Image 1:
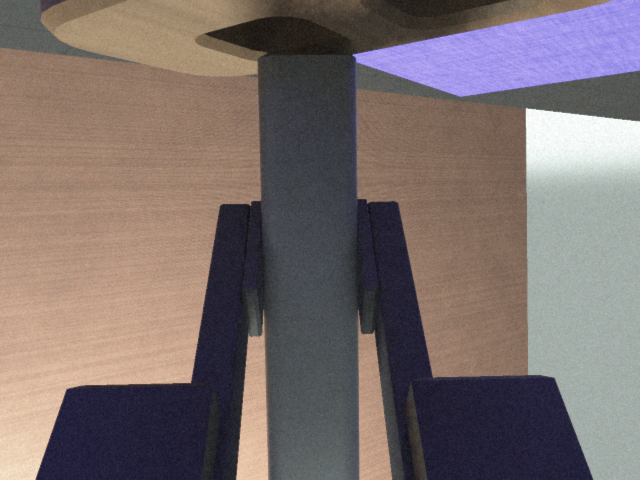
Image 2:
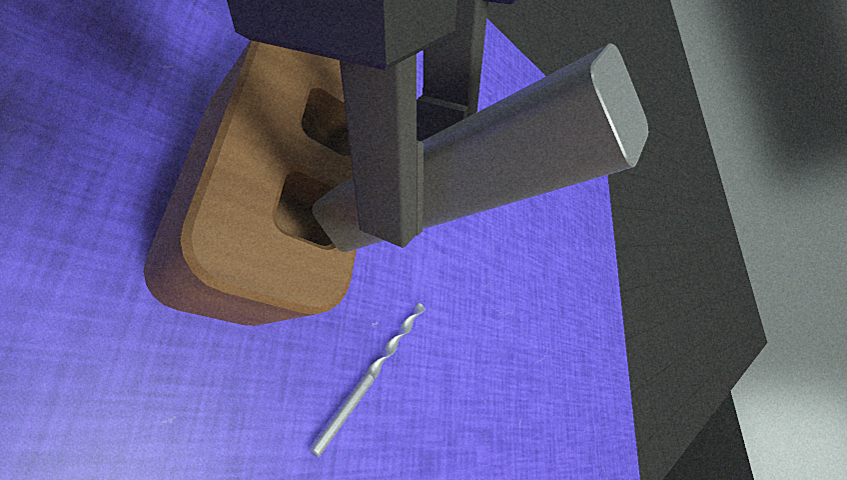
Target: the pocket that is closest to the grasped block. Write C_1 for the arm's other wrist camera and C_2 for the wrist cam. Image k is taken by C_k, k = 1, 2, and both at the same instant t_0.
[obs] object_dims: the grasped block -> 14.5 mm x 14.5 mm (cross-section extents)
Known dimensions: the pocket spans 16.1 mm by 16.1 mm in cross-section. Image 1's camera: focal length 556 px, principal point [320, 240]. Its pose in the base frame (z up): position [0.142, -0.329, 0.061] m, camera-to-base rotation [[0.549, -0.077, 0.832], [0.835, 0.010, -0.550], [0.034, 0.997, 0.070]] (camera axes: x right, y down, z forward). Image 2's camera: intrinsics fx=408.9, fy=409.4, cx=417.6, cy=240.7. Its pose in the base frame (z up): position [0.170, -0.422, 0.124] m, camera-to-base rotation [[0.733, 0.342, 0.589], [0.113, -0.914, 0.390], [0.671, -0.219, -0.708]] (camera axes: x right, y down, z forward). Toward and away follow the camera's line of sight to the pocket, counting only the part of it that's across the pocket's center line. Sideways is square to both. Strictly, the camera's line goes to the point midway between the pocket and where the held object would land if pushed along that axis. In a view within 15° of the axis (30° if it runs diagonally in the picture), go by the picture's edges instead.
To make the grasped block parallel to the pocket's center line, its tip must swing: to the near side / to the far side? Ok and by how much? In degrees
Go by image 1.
far side, 2°

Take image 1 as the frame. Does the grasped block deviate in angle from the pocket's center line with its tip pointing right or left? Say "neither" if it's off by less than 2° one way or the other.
neither

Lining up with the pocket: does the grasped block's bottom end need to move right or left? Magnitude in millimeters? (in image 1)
left, 5 mm

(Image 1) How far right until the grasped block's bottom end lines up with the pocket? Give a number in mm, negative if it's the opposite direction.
-5

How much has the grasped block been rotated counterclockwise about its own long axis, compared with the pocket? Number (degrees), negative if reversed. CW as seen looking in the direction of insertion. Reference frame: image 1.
-34

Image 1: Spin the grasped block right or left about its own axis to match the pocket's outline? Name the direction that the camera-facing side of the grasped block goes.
left

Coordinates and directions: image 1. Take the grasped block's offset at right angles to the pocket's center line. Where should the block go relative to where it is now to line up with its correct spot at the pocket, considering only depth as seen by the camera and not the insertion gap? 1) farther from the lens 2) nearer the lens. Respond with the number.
2
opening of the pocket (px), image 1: [274, 42]
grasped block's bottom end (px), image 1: [306, 64]
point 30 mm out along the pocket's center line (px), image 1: [282, 251]
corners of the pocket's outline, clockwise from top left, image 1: [192, 40], [285, 15], [351, 44], [265, 62]
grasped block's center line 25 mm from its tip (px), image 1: [309, 225]
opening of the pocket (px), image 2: [313, 207]
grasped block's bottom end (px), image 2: [344, 217]
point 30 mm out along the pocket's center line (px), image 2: [390, 163]
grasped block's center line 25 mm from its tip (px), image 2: [410, 189]
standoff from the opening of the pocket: 2 mm
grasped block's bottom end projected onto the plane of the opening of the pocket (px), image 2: [340, 218]
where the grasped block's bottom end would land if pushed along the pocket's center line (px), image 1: [306, 53]
